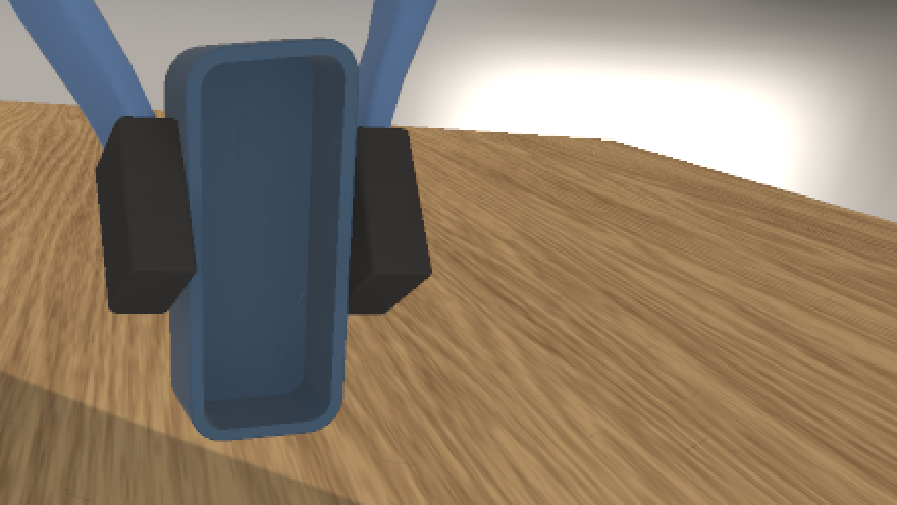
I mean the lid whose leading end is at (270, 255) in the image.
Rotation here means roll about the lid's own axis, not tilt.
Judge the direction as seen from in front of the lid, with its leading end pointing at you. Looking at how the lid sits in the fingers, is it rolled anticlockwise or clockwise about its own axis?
Anticlockwise
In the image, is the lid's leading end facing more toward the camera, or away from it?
Toward
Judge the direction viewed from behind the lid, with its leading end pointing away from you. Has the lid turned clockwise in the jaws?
Yes
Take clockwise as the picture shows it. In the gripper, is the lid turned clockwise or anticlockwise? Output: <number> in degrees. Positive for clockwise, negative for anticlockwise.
-7
